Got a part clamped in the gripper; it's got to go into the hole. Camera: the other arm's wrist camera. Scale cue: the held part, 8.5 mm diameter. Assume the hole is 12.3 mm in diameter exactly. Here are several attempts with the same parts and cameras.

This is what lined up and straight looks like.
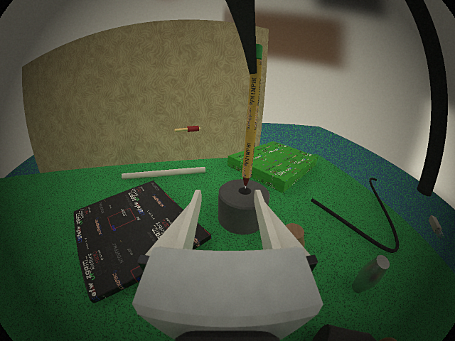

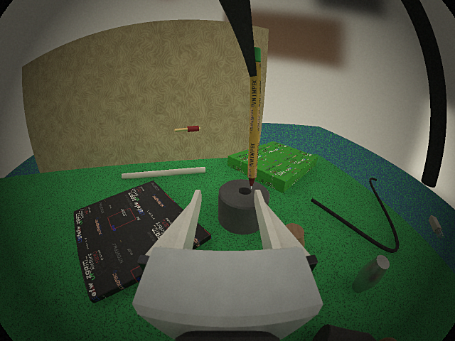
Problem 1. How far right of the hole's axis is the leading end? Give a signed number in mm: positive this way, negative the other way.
5.7
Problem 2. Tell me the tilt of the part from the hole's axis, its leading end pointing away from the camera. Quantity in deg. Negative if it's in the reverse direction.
-1
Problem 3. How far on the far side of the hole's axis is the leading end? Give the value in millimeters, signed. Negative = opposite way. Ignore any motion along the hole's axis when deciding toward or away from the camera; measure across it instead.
2.9
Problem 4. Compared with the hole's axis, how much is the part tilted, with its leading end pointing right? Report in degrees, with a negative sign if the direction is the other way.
3
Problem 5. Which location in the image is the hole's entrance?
[244, 190]
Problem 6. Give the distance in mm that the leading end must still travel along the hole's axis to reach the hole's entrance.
1.4 mm

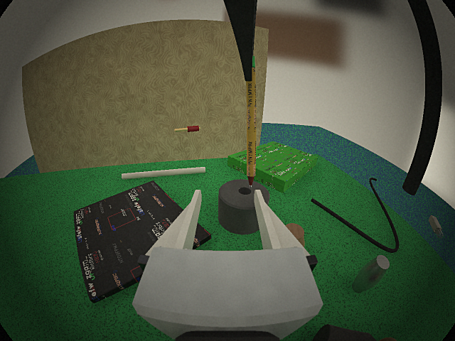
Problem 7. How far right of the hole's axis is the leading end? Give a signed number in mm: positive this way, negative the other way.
5.2
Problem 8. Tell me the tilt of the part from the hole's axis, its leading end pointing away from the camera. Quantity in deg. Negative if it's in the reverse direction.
-9
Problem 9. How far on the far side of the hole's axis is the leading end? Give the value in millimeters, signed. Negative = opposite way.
5.4
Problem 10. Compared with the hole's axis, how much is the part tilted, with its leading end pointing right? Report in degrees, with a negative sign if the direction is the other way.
5
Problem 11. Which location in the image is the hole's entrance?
[244, 190]
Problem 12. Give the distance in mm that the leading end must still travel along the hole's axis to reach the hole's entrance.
0.2 mm

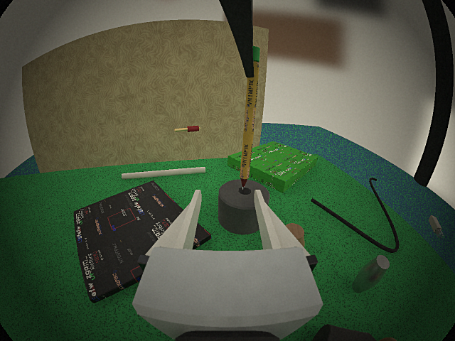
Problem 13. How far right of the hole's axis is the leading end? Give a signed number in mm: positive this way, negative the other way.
-1.9
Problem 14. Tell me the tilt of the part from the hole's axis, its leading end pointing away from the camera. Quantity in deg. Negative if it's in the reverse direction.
0
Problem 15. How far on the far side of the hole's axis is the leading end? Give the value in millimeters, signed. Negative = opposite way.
1.1
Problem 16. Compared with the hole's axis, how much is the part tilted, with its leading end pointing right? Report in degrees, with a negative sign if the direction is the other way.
0
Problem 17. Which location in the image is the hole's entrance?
[244, 190]
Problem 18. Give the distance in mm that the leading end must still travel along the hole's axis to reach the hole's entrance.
0.9 mm

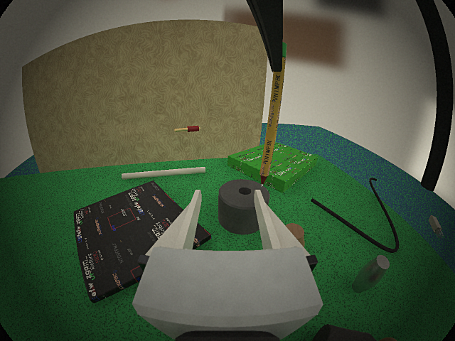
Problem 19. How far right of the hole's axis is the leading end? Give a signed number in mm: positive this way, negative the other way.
15.3
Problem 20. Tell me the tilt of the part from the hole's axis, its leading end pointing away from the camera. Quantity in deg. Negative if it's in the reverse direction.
0
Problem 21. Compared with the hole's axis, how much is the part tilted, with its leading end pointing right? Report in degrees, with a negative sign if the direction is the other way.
-1
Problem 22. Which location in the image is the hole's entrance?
[244, 190]
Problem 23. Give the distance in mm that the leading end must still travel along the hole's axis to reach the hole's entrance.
6.7 mm

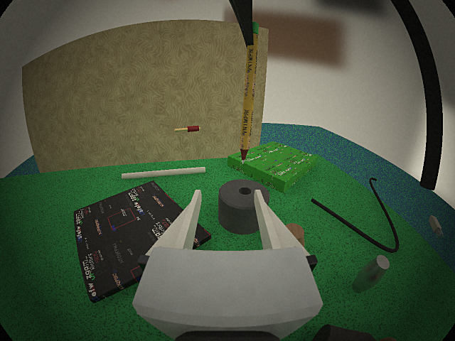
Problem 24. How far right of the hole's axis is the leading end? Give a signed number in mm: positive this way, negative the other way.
-4.3
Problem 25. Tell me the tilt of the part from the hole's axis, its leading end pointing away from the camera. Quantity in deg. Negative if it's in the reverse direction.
-7
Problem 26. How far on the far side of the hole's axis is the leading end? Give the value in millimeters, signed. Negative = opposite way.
-0.9
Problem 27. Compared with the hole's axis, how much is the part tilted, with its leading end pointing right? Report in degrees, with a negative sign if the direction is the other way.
0
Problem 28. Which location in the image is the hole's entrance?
[244, 190]
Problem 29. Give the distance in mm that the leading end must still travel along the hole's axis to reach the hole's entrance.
28.4 mm
